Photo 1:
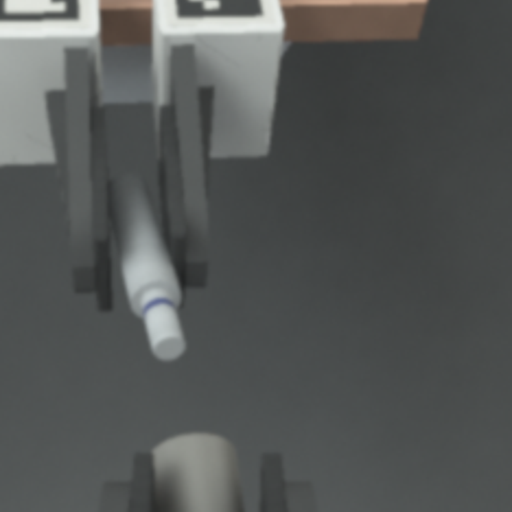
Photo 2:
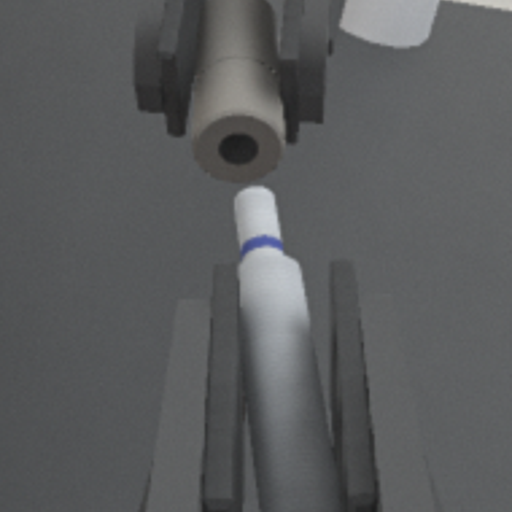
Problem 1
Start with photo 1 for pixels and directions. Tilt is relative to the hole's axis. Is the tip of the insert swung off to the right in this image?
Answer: Yes.

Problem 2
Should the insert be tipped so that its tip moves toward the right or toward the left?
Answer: Its tip should move toward the left.

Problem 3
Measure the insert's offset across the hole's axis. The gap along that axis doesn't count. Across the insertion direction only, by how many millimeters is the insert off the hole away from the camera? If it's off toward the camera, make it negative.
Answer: -3.3 mm

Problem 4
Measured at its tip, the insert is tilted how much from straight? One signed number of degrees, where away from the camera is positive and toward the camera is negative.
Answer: -10°

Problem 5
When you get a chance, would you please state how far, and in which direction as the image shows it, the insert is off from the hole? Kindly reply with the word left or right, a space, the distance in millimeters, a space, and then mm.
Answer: left 1.1 mm

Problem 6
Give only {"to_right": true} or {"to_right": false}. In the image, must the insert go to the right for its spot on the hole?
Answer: {"to_right": true}

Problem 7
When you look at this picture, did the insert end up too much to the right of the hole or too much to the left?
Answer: left
